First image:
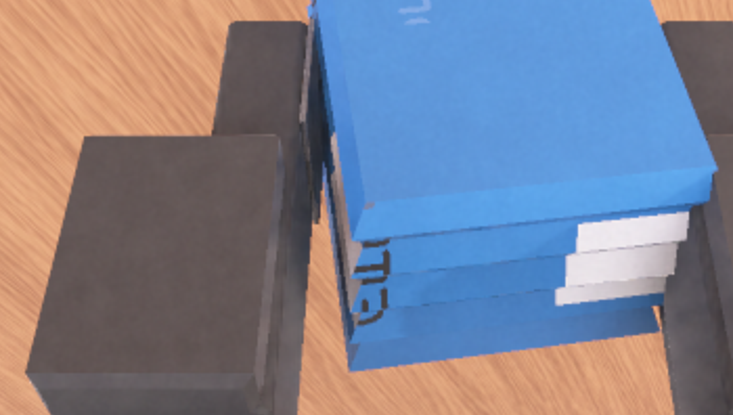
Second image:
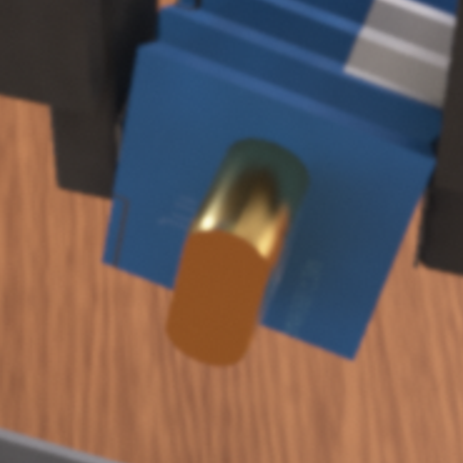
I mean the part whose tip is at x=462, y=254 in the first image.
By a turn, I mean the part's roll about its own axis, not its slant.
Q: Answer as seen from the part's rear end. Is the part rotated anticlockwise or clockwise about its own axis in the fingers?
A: Anticlockwise
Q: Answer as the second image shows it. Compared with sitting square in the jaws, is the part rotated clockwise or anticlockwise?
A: Clockwise
